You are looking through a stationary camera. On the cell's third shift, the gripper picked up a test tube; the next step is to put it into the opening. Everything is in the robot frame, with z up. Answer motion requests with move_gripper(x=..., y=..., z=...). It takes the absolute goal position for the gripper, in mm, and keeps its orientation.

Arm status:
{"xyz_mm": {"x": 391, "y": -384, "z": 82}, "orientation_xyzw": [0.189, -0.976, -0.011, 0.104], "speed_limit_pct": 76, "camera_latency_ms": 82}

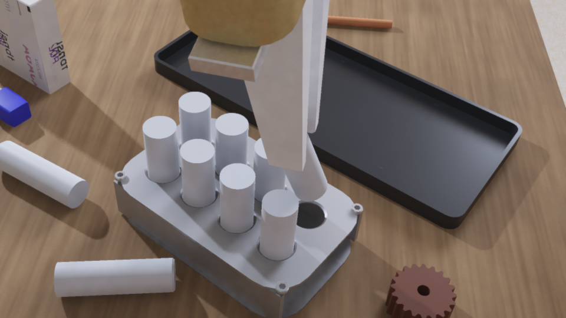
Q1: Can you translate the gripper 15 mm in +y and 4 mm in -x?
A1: move_gripper(x=387, y=-369, z=82)

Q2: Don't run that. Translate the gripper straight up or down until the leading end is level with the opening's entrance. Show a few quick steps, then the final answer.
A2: Now at {"x": 391, "y": -384, "z": 82}
Move by {"x": 0, "y": 0, "z": -21}
x: 391 + 0 = 391
y: -384 + 0 = -384
z: 82 - 21 = 61
Final answer: move_gripper(x=391, y=-384, z=61)

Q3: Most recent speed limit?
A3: 76%
